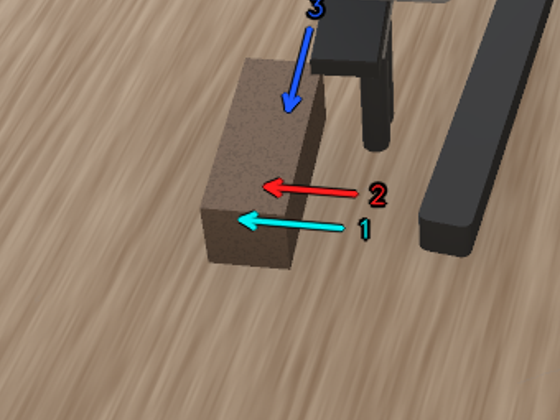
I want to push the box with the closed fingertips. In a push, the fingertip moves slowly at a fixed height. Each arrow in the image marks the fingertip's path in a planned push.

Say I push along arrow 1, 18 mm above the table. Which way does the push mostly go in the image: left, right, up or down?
left

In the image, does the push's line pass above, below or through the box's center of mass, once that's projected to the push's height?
Below it

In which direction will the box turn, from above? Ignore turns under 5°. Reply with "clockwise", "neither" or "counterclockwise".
clockwise
